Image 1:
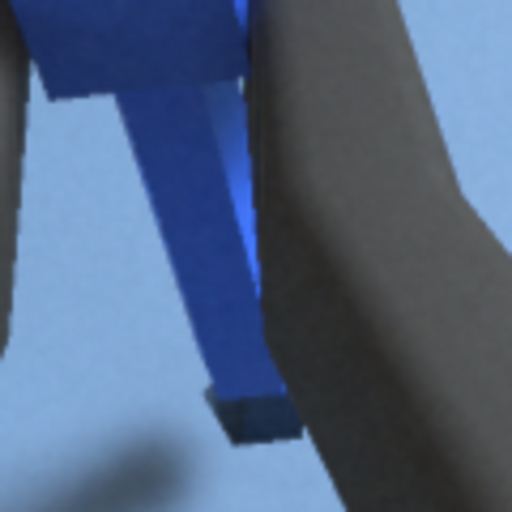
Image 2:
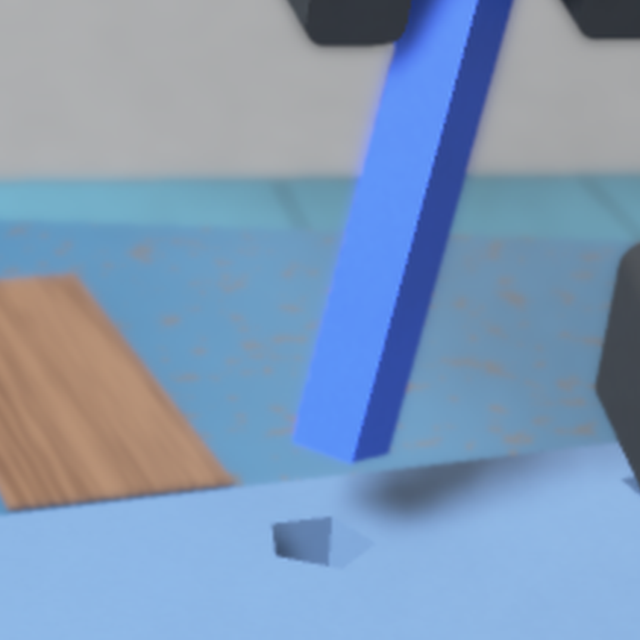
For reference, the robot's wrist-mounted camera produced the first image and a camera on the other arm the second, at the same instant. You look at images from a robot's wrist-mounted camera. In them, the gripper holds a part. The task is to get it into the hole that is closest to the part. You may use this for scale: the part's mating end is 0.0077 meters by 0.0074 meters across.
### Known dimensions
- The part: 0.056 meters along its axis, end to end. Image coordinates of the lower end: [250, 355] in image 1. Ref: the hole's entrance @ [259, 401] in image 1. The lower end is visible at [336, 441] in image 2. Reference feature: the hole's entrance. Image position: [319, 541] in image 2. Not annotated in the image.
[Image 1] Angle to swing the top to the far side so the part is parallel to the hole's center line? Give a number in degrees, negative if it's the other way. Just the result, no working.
4
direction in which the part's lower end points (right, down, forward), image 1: [0.19, 0.61, 0.77]
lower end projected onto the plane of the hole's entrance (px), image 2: [329, 533]
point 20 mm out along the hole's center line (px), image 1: [272, 246]
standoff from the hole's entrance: 8.0 mm

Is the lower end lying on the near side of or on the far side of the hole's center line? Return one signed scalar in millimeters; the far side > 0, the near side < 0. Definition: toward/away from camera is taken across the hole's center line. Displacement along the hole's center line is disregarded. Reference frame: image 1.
-1.2

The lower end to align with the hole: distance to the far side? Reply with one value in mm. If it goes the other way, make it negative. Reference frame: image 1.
1.2
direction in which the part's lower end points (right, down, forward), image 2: [-0.19, 0.92, 0.35]

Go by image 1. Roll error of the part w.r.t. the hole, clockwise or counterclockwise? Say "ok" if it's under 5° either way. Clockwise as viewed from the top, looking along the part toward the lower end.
clockwise

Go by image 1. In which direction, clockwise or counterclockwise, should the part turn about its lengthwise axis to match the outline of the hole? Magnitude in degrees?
8° counterclockwise

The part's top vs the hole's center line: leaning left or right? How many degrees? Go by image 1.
10° left

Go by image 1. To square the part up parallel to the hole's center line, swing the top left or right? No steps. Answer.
right
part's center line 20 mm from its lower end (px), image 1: [204, 201]
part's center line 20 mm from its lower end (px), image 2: [403, 193]
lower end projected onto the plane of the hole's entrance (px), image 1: [245, 414]
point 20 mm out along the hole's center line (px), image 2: [338, 303]

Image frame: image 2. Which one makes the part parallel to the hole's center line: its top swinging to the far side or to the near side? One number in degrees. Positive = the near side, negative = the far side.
6

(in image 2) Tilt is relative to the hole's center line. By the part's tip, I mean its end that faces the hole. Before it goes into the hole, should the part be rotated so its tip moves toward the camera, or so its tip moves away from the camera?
It should be rotated so its tip moves away from the camera.
